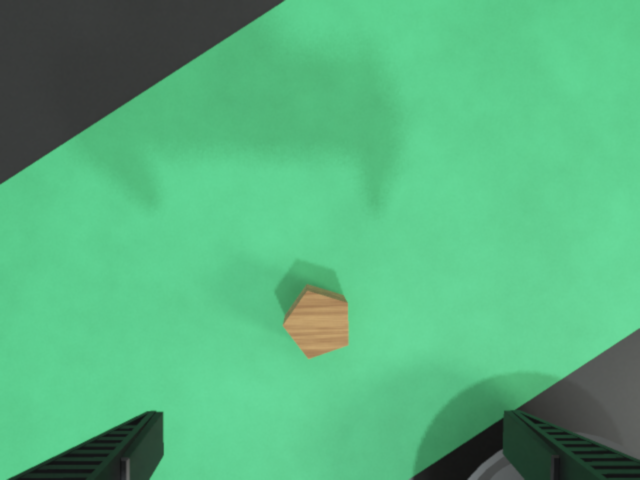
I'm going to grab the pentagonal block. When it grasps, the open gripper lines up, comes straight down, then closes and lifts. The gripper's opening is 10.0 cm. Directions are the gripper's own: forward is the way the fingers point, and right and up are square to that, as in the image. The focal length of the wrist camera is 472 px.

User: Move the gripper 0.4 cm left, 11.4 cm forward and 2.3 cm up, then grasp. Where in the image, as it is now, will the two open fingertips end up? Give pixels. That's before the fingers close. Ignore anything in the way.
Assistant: [219, 294] and [407, 295]

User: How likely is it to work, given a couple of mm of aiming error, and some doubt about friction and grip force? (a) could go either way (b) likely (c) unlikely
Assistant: b

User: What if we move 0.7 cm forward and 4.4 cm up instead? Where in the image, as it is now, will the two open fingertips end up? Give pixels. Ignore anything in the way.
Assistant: [170, 280] and [497, 283]

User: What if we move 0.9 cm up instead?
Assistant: [164, 402] and [503, 401]
